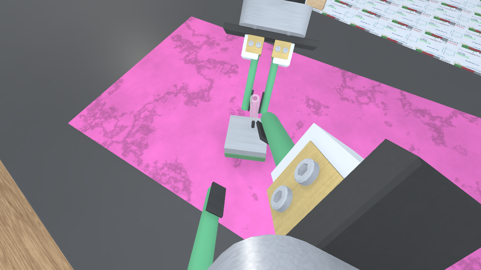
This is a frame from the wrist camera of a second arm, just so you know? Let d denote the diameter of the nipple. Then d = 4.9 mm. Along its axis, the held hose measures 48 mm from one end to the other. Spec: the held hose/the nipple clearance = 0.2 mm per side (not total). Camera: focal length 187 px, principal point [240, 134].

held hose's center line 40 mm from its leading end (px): [254, 101]
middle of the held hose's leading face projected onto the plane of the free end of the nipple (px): [253, 122]
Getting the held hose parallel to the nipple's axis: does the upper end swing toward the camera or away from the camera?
away
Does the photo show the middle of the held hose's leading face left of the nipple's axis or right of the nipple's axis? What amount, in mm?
right, 0.2 mm
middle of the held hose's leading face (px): [253, 117]
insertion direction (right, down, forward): [0.02, 0.46, 0.89]
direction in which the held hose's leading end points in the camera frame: [0.04, 0.34, 0.94]
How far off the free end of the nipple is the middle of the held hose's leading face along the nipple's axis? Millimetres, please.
Unclear at this size: roughly 0 to 20 mm. A closer look would settle it.
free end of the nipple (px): [253, 121]
